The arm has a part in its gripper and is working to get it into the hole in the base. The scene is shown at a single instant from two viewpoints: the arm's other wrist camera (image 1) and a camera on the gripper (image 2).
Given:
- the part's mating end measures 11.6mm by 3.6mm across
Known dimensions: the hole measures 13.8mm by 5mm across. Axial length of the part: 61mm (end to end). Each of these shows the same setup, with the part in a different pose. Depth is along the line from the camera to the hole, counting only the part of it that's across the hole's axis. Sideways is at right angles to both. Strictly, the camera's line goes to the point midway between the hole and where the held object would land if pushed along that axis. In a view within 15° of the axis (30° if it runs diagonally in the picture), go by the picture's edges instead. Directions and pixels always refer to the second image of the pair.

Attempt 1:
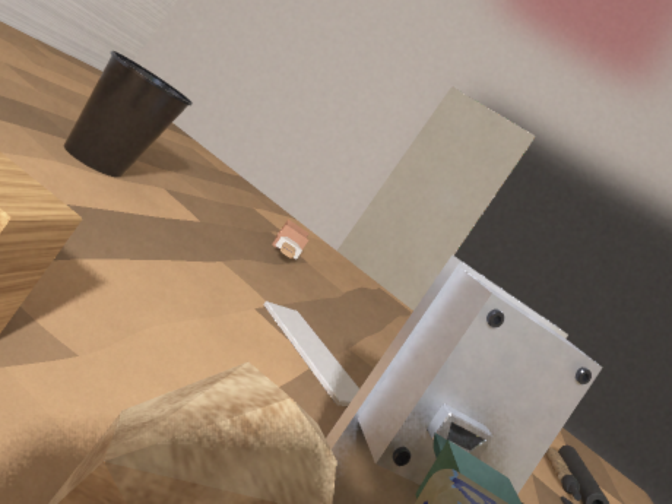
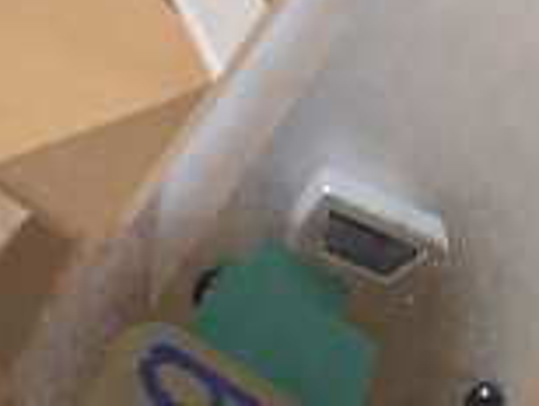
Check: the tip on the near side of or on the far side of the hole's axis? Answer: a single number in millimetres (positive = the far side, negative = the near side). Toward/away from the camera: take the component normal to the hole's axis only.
-4.0

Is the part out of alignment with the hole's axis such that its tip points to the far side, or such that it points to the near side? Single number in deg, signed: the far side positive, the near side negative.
+13.0
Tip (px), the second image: (300, 273)
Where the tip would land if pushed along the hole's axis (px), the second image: (298, 235)

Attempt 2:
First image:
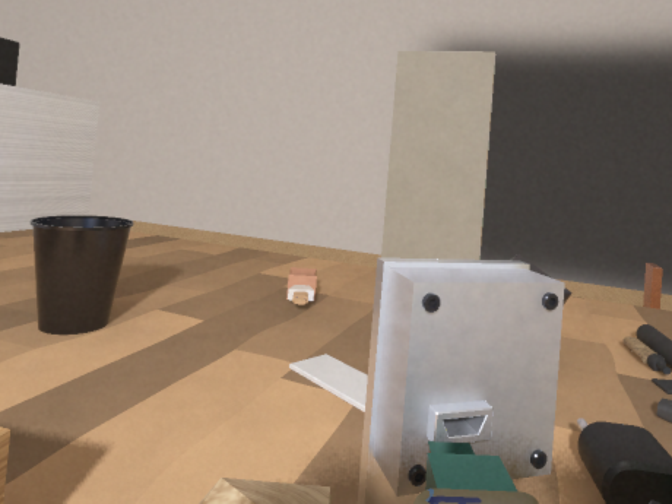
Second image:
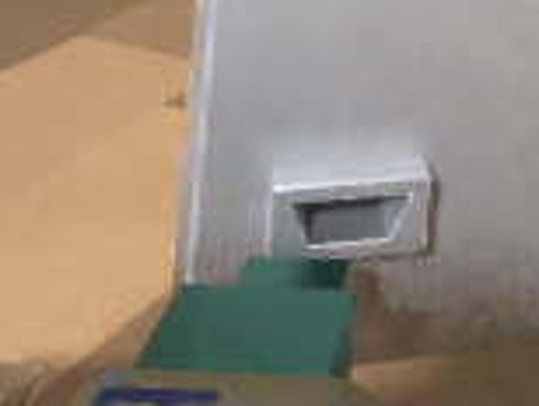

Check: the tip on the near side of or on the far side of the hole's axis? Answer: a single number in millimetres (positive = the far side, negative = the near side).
+2.8

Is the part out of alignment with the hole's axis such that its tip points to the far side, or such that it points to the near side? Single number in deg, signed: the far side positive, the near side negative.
+6.1
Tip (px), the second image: (299, 273)
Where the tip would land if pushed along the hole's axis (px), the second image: (297, 264)

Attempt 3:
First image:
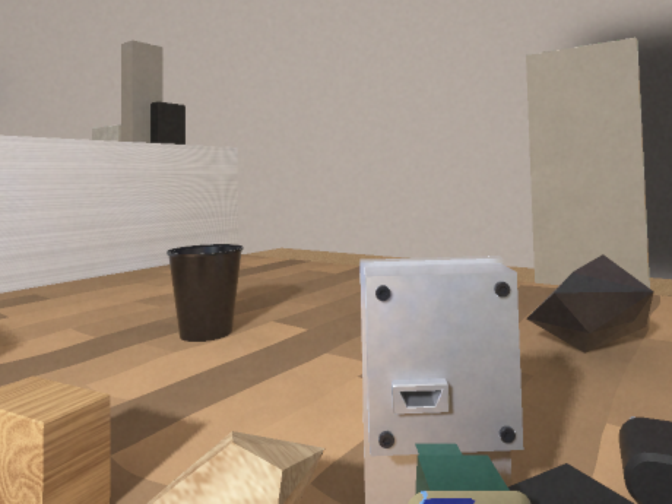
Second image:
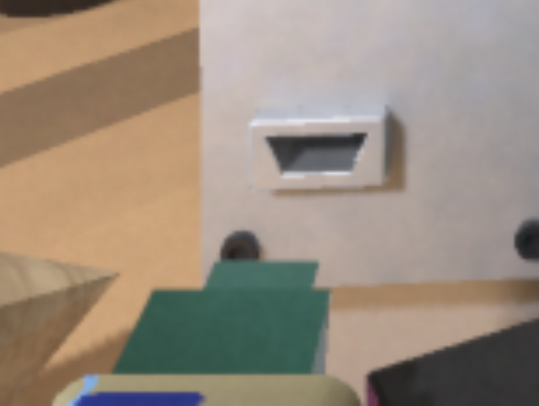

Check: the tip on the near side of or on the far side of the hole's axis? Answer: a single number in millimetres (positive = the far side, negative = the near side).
+1.7

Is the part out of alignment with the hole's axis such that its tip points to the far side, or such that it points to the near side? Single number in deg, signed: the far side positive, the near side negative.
+1.7
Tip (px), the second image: (266, 276)
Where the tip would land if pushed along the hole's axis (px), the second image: (316, 168)

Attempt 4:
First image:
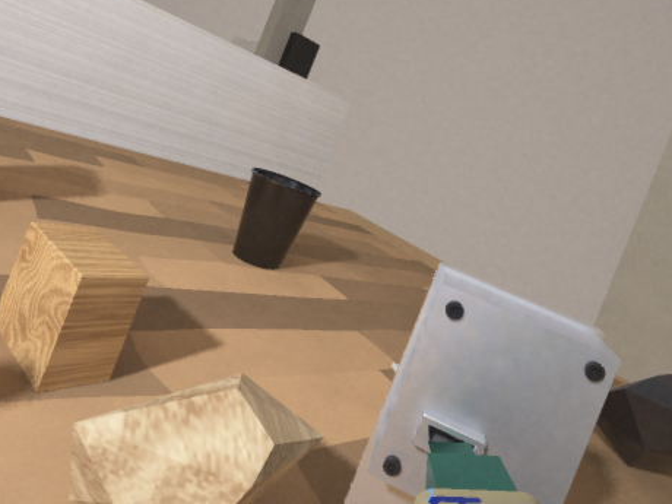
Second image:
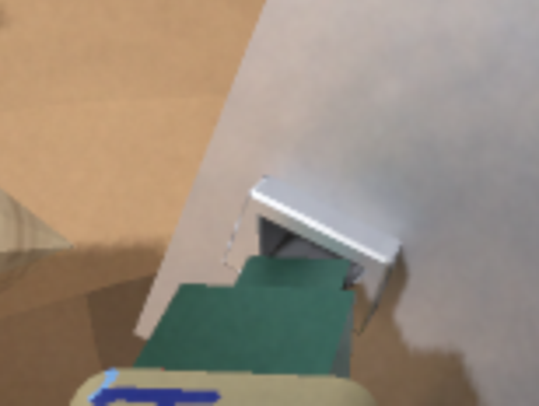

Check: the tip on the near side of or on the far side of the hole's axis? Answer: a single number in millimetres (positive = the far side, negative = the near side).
+0.5

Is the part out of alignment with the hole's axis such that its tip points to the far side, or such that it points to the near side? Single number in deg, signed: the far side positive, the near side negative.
+6.2
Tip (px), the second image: (299, 273)
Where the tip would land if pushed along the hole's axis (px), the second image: (303, 267)
